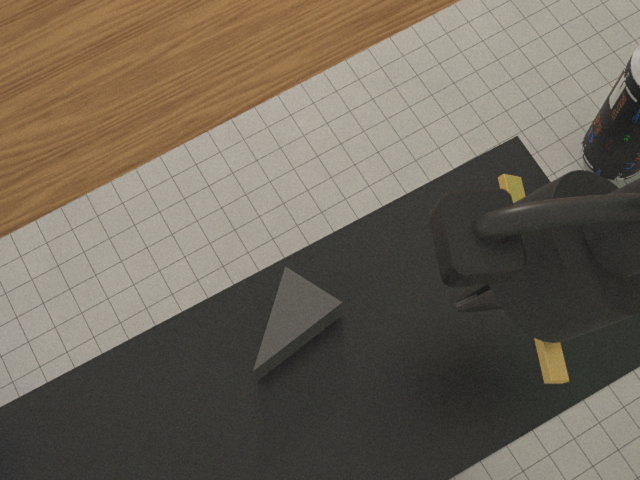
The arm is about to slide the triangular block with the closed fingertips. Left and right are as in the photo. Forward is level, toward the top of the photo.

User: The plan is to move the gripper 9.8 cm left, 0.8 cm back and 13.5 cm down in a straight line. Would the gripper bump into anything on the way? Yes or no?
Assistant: Yes
